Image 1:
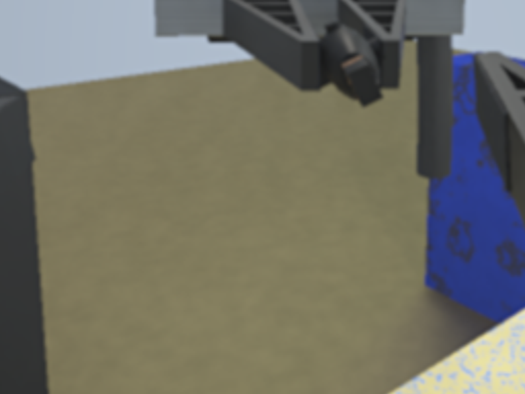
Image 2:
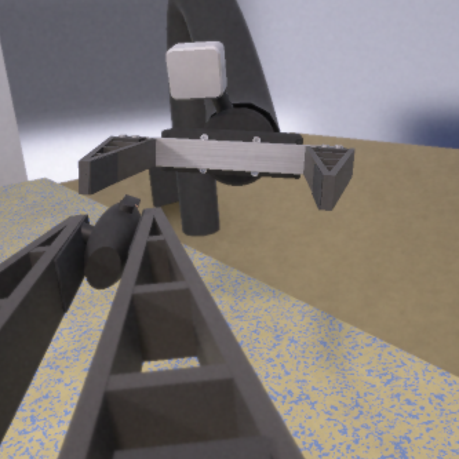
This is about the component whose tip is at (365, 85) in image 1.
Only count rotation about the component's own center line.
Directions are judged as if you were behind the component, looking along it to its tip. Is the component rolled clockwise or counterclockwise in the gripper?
Clockwise
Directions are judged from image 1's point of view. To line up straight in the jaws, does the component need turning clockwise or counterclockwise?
Clockwise
